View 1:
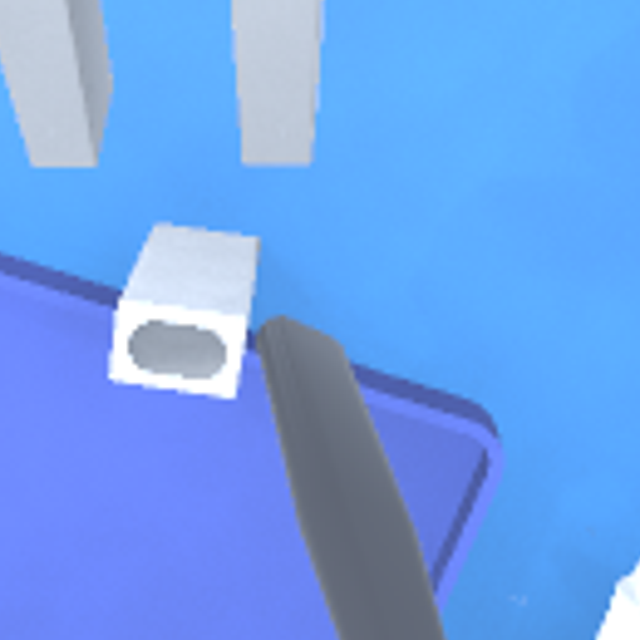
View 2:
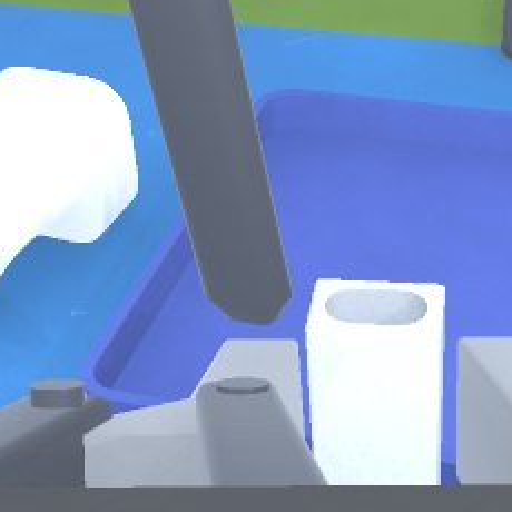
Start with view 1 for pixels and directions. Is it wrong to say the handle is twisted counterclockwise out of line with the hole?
Yes
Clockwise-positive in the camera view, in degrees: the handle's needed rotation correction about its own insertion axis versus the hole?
-18°
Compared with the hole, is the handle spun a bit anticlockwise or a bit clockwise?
clockwise
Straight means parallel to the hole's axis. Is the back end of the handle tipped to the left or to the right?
right
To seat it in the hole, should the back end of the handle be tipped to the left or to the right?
left
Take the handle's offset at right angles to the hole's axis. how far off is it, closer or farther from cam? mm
closer, 4.9 mm
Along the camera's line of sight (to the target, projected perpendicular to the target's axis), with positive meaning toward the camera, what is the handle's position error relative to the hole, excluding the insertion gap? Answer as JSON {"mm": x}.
{"mm": 4.9}
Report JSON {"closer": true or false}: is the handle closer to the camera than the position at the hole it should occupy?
{"closer": true}
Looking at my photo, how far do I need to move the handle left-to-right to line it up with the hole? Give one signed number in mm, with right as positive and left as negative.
-16.5 mm
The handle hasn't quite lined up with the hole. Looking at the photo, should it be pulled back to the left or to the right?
It should be pulled back to the left.
